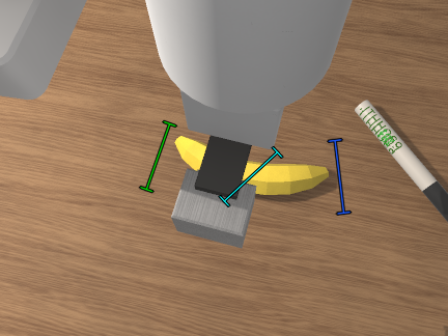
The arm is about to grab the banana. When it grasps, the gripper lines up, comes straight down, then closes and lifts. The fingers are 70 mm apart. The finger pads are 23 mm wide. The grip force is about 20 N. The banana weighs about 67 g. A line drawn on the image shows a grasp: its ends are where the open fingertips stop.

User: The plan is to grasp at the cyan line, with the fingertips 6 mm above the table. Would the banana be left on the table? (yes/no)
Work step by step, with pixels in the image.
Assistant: Open fingertips: (224, 201) and (277, 152)
Way in: clear.
The fingers overlap it by 21 mm from their tips.
Width at the pads: 52 mm
Once gripped, the pads press on it head-on.
Weight: about 67 g
Center of mass: (247, 170), 6 mm horizontally from the middle of where it's gripped
The pads can hold that.
Answer: no
